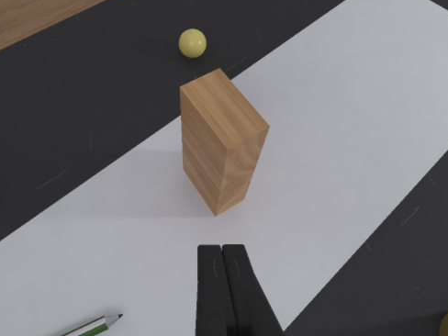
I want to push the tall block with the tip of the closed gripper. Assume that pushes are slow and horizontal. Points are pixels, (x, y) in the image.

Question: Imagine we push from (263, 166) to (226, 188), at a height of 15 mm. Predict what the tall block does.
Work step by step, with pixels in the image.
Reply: In the image, it goes mostly left.
The center of mass is at (217, 152). Projected to the push's height, it's at (213, 177).
The push's line passes below the center of mass.
Pushing left, below the center of mass, turns it clockwise.
Answer: It slides, and turns clockwise by about 40° (seen from above).
